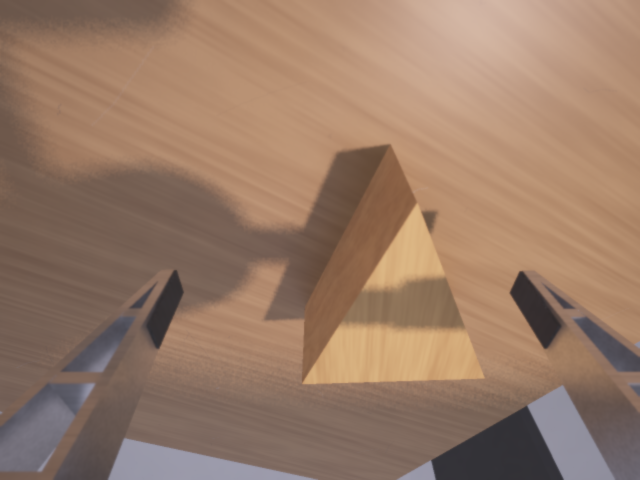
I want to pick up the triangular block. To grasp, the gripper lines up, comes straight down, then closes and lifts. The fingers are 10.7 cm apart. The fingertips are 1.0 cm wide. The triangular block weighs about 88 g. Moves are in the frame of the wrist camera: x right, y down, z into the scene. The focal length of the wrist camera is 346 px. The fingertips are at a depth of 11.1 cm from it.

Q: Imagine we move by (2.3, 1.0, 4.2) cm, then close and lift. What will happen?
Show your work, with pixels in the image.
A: Open fingertips: (270, 292) and (512, 292)
Their height above the table: 1.7 cm
Way in: clear.
The fingers overlap it by 2.7 cm from their tips.
Width at the pads: 5.8 cm
Once gripped, the pads press on it about 25° from head-on.
Weight: about 88 g
Center of mass: (389, 295), 0.4 cm horizontally from the middle of where it's gripped
The pads can hold that.
Answer: It's held firmly, and lifts cleanly.

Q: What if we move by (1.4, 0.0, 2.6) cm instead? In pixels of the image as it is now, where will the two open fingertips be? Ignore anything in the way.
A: (242, 273) and (512, 274)

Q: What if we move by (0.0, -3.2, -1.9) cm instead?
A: (151, 169) and (554, 171)

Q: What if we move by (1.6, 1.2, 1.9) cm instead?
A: (243, 306) and (527, 306)

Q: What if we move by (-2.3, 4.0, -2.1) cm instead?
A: (57, 444) and (469, 443)

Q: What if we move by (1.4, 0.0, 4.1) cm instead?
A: (250, 270) and (493, 270)

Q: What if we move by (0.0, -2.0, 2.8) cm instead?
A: (209, 224) and (474, 225)
